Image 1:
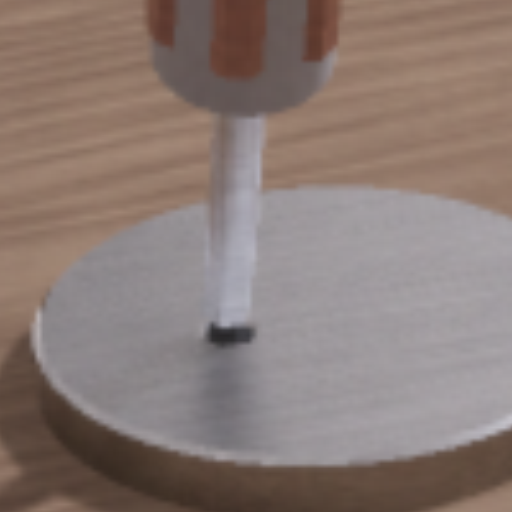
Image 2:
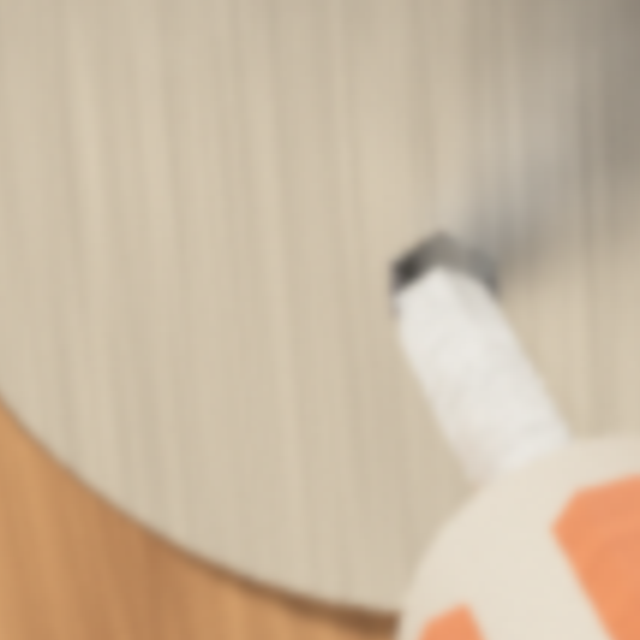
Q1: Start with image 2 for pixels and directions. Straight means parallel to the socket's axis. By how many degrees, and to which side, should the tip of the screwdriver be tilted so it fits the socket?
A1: 17° to the right
